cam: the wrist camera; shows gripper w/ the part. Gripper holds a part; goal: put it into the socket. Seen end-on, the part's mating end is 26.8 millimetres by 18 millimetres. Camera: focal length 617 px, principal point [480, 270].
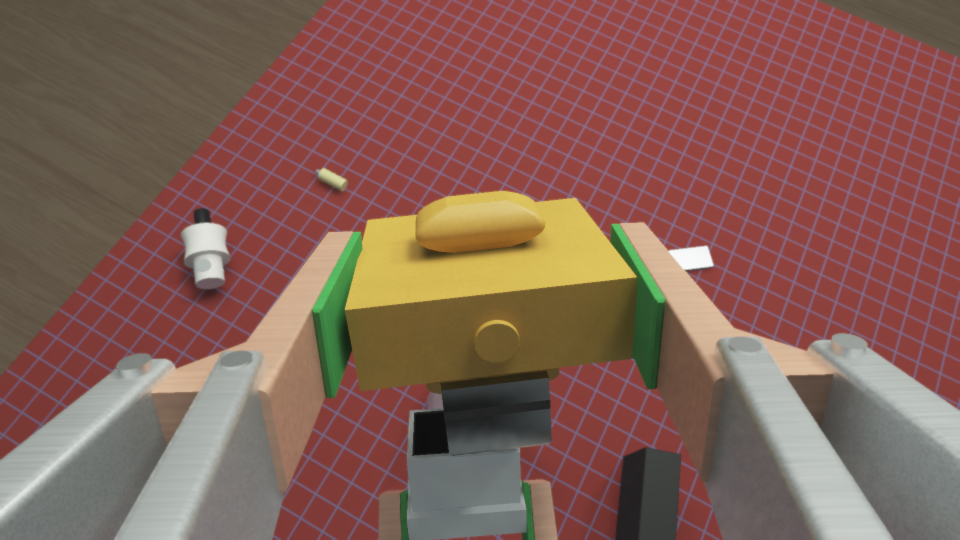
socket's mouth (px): [461, 429]
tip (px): [497, 429]
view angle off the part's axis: 52°
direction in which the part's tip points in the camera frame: [0.08, 0.91, 0.40]
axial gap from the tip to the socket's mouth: 9 mm
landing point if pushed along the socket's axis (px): [498, 454]
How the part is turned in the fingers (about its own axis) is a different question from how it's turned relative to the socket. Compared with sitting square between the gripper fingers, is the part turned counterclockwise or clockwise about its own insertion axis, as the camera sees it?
Counterclockwise
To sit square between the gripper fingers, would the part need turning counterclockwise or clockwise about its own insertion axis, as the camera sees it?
Clockwise
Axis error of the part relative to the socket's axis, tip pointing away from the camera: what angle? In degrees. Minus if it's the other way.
0
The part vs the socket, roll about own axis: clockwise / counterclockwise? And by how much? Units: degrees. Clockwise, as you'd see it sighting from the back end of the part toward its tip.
1° counterclockwise
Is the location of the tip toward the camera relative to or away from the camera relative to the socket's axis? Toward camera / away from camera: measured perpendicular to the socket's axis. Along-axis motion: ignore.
toward
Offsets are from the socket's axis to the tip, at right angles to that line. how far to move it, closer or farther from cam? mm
farther, 12 mm
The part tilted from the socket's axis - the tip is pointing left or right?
right
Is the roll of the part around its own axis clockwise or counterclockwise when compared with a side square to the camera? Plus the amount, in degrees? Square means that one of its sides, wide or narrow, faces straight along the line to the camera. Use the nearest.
3° counterclockwise
